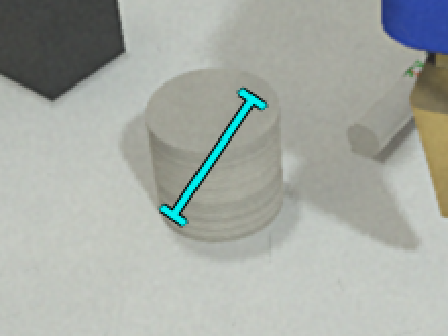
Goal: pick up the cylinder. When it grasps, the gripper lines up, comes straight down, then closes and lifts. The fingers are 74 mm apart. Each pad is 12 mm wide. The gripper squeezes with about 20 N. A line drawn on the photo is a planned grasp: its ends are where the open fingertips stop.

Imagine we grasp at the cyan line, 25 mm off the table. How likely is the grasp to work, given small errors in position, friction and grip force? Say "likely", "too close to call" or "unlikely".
likely
